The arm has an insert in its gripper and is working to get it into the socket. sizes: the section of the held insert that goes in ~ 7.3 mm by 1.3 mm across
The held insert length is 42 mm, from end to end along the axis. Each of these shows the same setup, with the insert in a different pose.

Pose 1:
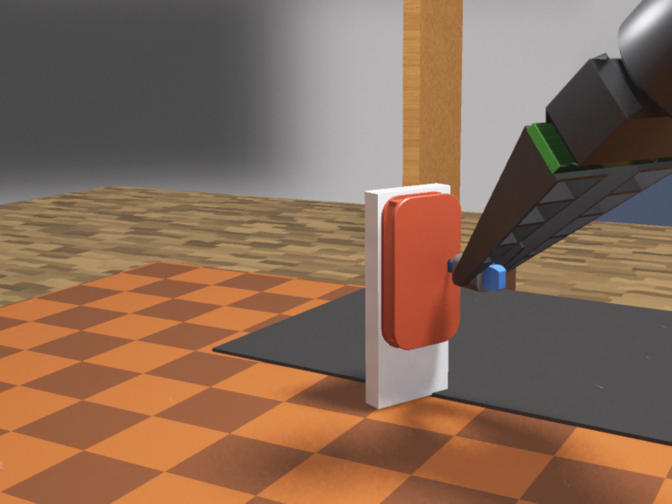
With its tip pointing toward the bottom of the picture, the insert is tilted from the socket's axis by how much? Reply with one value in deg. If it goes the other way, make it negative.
0
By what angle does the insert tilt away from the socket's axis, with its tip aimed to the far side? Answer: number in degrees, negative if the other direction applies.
0
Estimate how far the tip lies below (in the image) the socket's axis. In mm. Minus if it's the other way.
0
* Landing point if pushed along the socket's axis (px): (449, 266)

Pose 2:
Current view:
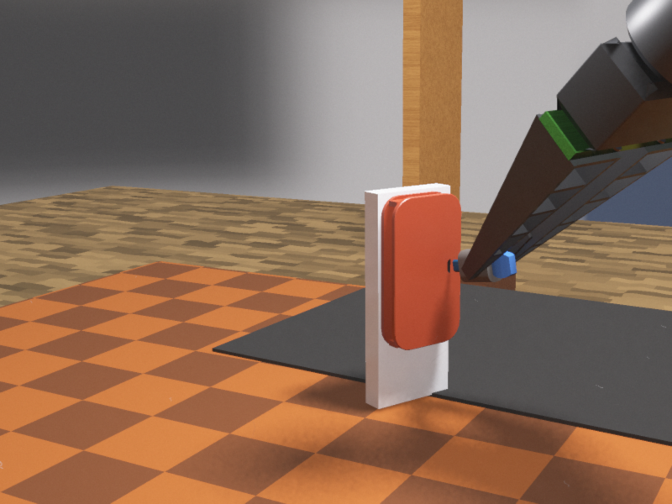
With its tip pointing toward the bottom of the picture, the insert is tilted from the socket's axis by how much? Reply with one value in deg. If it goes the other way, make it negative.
12
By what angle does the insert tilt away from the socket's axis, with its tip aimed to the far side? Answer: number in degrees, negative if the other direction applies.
-3
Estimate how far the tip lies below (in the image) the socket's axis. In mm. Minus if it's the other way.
-1
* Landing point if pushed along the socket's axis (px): (451, 265)

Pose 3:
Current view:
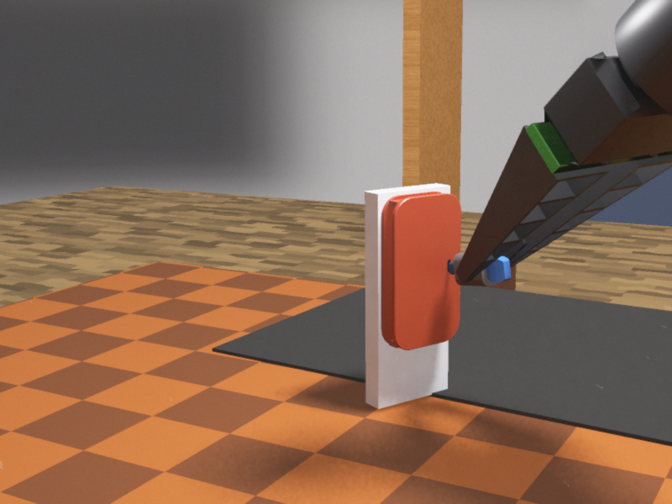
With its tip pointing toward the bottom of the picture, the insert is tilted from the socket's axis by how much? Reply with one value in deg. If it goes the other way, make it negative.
10
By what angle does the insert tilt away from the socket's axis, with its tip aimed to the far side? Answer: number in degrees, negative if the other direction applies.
-2
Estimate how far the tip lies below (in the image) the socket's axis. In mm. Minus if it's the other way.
1
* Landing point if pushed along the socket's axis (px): (448, 268)

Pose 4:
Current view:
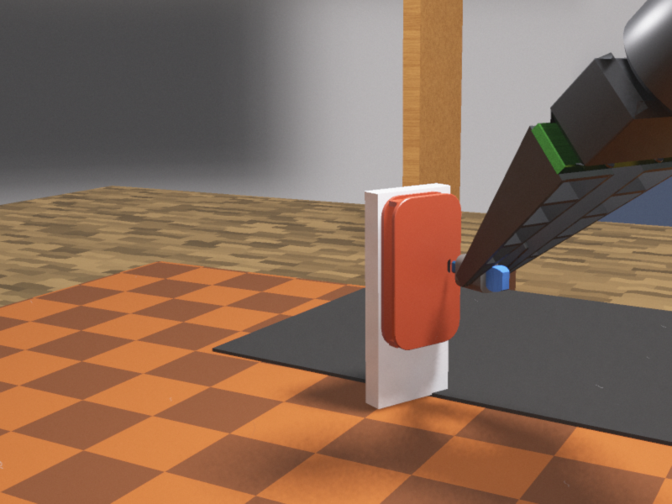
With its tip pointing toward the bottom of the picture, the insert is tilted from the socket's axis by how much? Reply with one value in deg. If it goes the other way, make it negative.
0
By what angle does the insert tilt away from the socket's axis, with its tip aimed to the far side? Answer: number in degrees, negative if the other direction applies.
0
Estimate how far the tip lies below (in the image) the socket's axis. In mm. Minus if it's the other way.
0
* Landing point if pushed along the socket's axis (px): (448, 266)

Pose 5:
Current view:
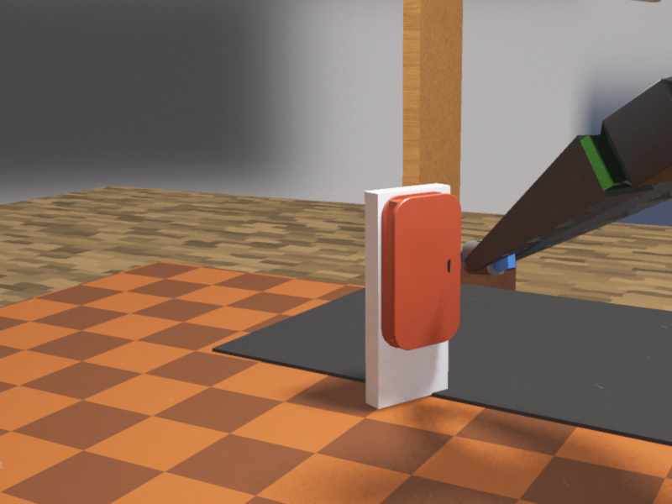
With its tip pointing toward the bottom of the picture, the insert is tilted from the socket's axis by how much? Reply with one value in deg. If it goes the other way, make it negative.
7
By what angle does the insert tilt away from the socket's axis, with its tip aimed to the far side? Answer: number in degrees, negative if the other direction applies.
7
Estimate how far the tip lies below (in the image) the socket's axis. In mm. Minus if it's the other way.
-7
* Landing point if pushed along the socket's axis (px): (449, 254)

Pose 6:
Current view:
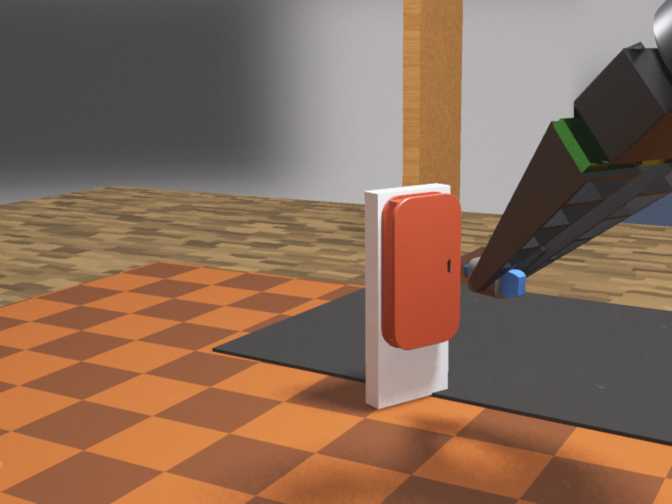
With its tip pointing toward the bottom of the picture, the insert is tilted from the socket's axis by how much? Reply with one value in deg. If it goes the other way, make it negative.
0
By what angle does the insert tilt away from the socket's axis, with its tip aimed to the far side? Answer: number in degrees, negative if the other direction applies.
0
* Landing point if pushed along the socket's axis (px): (432, 262)

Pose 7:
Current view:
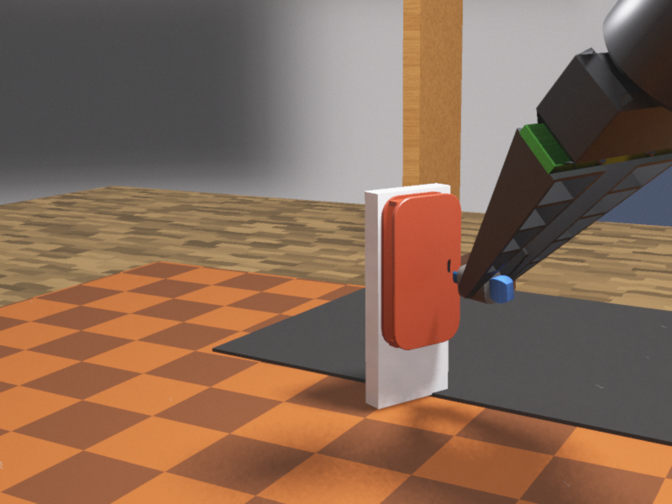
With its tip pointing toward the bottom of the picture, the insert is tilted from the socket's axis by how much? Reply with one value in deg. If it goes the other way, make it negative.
1
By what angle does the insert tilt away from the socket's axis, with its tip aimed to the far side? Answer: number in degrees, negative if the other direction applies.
-2
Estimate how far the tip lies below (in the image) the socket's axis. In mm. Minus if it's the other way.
5
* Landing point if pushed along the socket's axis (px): (443, 274)

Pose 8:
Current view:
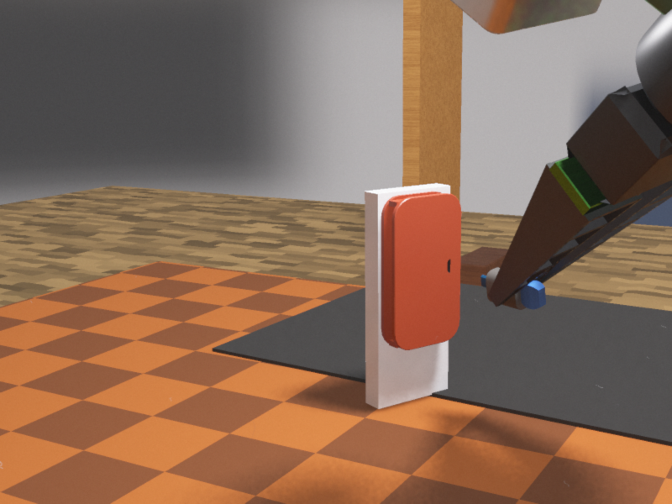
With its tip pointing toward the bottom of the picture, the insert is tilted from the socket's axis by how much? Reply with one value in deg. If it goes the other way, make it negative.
0
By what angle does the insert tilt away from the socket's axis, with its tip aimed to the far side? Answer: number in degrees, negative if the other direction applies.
-3
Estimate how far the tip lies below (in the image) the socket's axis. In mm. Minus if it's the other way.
3
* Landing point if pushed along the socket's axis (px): (448, 272)
